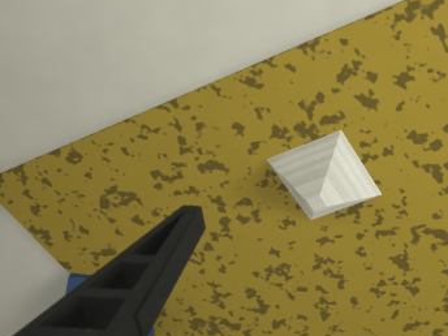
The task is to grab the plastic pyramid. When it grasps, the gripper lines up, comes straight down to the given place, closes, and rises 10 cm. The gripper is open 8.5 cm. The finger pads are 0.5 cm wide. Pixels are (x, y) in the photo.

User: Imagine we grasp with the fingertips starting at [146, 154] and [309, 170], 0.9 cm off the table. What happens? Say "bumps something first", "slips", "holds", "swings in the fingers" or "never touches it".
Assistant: bumps something first
